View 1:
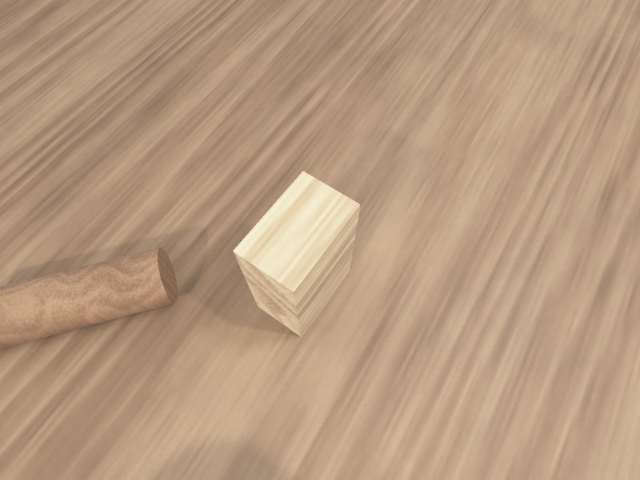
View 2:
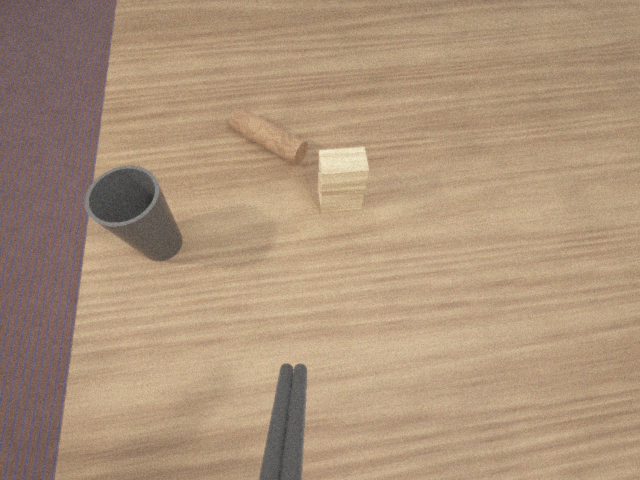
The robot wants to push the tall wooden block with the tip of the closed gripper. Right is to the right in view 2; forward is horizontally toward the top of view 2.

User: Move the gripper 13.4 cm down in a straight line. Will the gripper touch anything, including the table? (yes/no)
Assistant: no
